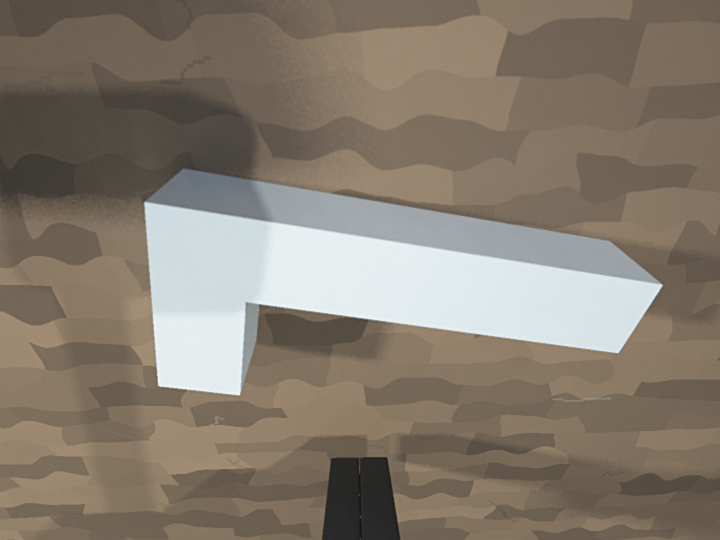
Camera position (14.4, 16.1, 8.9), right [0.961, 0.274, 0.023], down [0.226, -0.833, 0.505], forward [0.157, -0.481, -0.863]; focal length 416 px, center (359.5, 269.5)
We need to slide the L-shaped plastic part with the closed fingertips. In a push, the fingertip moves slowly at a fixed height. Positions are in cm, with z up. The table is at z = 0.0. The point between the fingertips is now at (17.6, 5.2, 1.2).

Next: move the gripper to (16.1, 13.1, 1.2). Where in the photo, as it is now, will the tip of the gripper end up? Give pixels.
(394, 224)

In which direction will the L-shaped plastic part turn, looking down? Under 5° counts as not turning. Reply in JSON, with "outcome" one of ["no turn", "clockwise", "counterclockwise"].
{"outcome": "counterclockwise"}
